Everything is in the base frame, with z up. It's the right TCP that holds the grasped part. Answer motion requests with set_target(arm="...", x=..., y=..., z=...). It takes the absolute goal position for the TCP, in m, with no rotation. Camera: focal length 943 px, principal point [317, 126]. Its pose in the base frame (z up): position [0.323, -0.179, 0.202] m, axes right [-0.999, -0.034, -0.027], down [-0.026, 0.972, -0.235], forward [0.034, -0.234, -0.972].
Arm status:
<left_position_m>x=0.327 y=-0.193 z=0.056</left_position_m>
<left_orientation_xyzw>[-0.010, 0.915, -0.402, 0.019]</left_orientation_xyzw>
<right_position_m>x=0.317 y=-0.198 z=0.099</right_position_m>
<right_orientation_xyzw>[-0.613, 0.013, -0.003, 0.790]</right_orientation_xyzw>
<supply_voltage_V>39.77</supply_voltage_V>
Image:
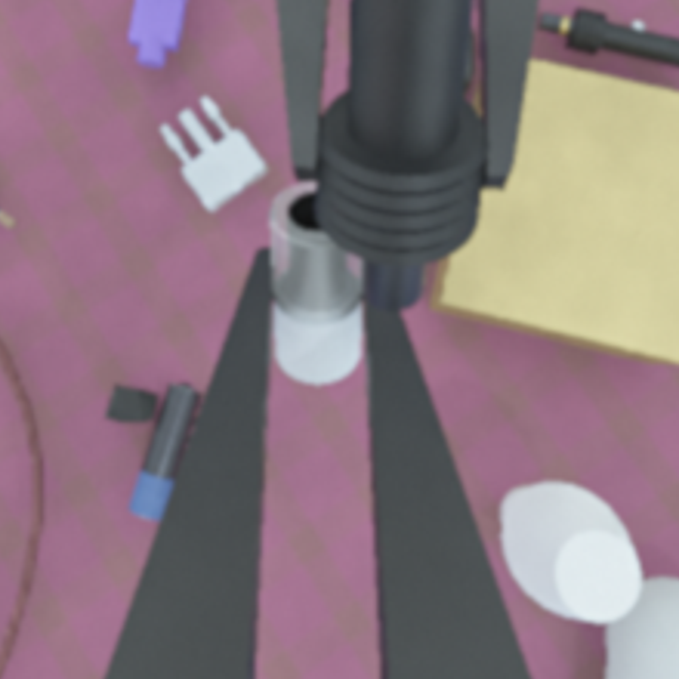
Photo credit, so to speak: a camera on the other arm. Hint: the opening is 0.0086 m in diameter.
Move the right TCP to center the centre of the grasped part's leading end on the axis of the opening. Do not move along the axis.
set_target(arm="right", x=0.327, y=-0.209, z=0.090)
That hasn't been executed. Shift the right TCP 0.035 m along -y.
set_target(arm="right", x=0.317, y=-0.233, z=0.099)
